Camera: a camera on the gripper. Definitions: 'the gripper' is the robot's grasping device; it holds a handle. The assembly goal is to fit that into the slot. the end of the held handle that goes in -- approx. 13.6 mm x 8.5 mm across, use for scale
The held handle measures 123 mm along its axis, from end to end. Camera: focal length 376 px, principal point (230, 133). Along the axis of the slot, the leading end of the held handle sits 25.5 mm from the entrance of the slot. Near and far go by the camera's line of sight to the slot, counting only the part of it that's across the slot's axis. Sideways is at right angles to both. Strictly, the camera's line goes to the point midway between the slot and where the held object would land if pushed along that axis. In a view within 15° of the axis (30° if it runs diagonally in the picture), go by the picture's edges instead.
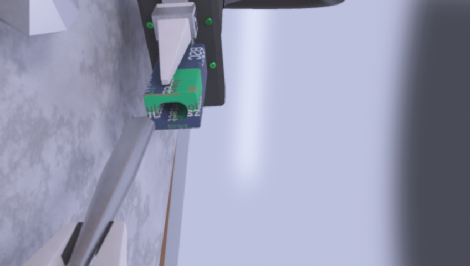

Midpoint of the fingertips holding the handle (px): (97, 225)
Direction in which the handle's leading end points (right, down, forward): [0.05, -0.56, 0.82]
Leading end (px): (143, 121)
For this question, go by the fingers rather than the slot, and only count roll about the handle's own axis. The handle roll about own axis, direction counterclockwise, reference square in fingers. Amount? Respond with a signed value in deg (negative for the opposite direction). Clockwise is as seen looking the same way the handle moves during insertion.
+3
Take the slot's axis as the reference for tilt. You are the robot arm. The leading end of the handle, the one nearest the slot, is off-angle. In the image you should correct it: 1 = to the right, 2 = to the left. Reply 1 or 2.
2
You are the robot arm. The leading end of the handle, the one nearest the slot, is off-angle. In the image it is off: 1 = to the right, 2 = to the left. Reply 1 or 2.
1
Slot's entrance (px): (172, 111)
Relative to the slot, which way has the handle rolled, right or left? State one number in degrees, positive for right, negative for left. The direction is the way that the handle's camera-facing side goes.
-3
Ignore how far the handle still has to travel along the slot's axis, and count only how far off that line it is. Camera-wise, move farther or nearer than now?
Farther
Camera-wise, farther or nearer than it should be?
Nearer
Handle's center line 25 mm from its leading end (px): (128, 152)
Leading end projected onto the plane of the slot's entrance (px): (152, 95)
